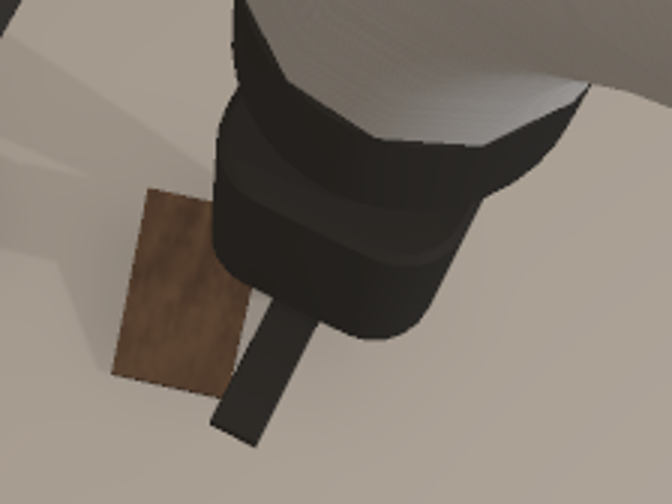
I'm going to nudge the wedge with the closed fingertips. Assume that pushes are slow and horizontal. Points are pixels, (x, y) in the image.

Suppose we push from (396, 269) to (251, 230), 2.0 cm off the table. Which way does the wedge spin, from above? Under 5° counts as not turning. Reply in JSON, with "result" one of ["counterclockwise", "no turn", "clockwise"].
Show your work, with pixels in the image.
In the image, it goes mostly left.
The center of mass is at (192, 278). Projected to the push's height, it's at (193, 267).
The push's line passes above the center of mass.
Pushing left, above the center of mass, turns it counterclockwise.
Answer: {"result": "counterclockwise"}
